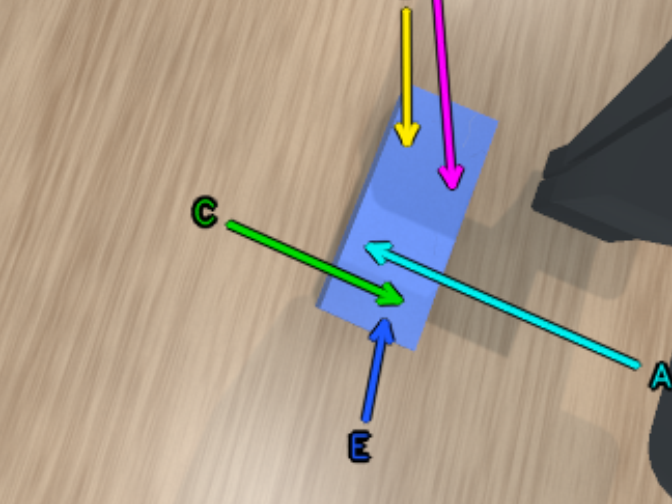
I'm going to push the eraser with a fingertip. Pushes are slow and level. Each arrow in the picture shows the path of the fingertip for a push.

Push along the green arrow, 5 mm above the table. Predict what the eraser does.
It slides, and turns counterclockwise by about 45° (seen from above).
